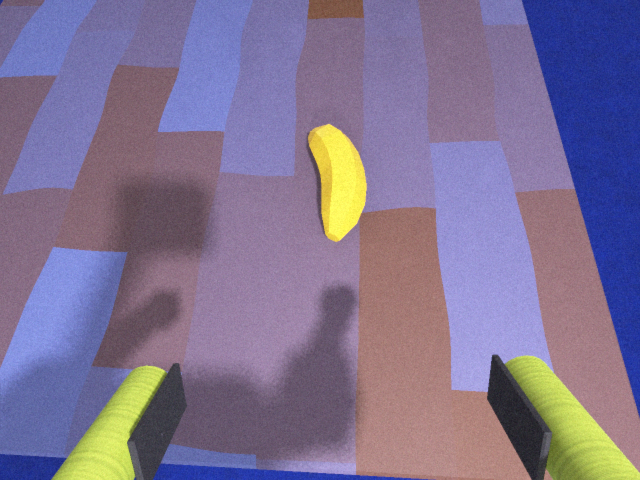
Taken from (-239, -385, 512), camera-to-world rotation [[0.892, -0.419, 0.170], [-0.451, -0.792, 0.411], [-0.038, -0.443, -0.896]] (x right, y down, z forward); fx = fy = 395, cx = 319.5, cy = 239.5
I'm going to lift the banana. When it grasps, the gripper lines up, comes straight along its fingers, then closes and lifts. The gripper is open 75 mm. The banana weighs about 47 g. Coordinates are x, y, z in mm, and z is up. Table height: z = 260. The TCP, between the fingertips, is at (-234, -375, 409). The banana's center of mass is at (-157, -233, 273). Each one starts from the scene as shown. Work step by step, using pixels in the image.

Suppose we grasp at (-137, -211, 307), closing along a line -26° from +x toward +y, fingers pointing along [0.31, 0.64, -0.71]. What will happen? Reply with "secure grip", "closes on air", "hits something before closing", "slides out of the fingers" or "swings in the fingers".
Open fingertips: (294, 111) and (402, 106)
Their height above the table: 47 mm
Way in: clear.
Between the pads: nothing. They close 20 mm to the side of it.
Answer: closes on air

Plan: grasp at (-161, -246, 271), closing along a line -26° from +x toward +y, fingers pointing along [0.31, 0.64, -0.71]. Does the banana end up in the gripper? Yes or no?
Open fingertips: (290, 191) and (393, 187)
Their height above the table: 11 mm
Way in: clear.
The fingers overlap it by 24 mm from their tips.
Width at the pads: 32 mm
Once gripped, the pads press on it head-on.
Weight: about 47 g
Center of mass: (337, 173)
The pads can hold that.
Answer: Yes

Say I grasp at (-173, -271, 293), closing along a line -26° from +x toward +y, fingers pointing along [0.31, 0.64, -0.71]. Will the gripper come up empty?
Open fingertips: (285, 208) and (401, 204)
Their height above the table: 33 mm
Way in: clear.
Between the pads: nothing. They close 9 mm short of it.
Answer: Yes.
